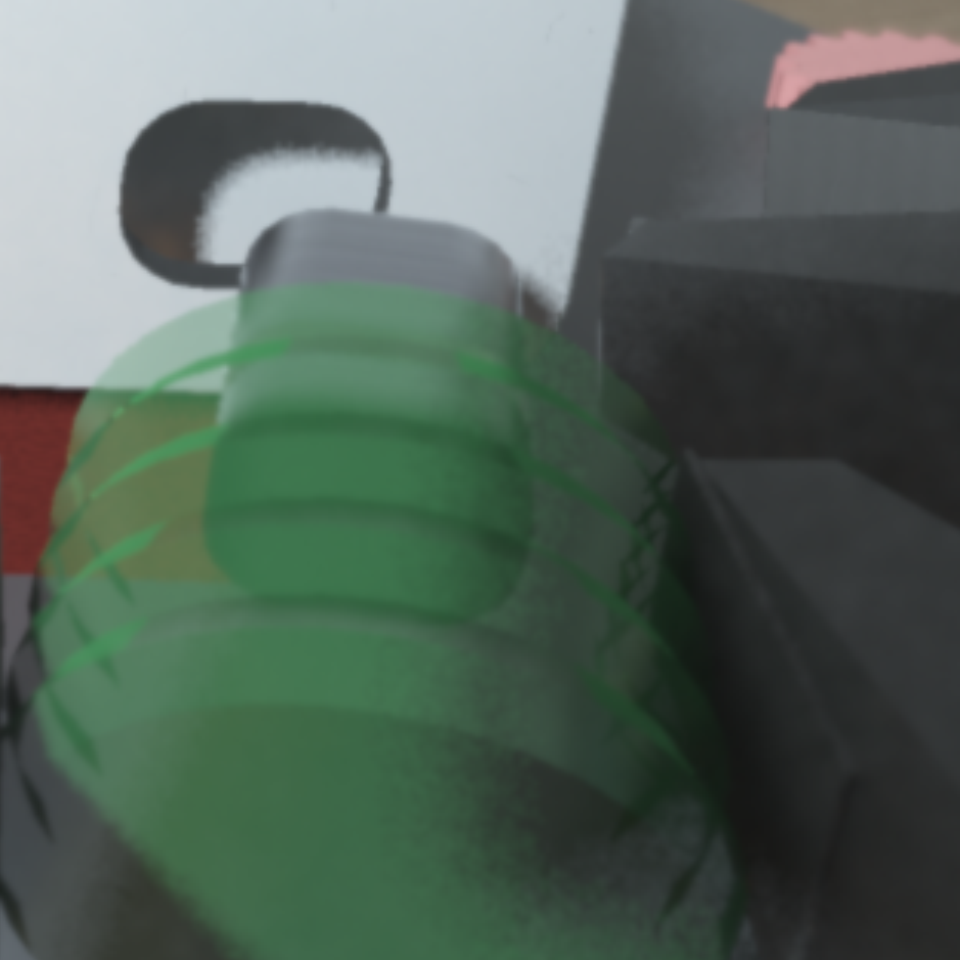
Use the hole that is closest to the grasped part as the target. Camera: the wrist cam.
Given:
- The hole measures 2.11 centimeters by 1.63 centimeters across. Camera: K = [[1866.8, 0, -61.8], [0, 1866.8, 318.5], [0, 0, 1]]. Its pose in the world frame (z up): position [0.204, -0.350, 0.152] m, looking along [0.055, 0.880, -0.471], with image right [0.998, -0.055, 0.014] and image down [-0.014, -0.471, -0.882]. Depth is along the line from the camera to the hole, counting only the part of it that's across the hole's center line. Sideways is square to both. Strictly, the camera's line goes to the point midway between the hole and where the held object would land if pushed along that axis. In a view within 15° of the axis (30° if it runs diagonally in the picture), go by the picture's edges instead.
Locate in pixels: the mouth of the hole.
(254, 198)
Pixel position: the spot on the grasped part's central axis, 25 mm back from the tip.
(363, 530)
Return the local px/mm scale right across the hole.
12.9
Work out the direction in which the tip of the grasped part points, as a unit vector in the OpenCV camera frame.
[0.22, -0.56, 0.80]
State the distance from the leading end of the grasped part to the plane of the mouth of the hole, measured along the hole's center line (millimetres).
19.7 mm
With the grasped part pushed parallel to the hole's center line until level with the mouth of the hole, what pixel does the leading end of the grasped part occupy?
(336, 179)
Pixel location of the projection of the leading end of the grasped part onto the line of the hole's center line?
(283, 315)
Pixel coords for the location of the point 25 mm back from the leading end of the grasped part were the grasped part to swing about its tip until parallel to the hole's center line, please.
(447, 496)
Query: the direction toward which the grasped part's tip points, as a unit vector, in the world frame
[0.27, 0.96, 0.12]
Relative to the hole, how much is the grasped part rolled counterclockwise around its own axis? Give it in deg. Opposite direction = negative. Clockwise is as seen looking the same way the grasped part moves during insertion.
-1
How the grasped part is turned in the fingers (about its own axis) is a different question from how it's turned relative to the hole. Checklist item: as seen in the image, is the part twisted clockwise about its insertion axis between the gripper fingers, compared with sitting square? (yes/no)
Yes
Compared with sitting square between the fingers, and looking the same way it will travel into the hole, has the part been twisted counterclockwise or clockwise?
clockwise
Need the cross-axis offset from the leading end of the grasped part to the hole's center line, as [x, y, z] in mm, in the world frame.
[-6.2, 0.6, -1.8]
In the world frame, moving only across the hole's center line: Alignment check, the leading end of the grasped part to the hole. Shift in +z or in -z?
-z
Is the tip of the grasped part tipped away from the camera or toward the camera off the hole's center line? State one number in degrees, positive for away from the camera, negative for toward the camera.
-3
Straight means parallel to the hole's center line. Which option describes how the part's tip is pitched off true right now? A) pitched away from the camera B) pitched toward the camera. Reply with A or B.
B
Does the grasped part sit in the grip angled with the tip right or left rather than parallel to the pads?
Right
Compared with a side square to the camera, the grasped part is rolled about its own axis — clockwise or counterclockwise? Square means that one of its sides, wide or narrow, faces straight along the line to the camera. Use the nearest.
Clockwise
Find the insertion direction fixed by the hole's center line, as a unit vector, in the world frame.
[0.10, 0.99, 0.00]
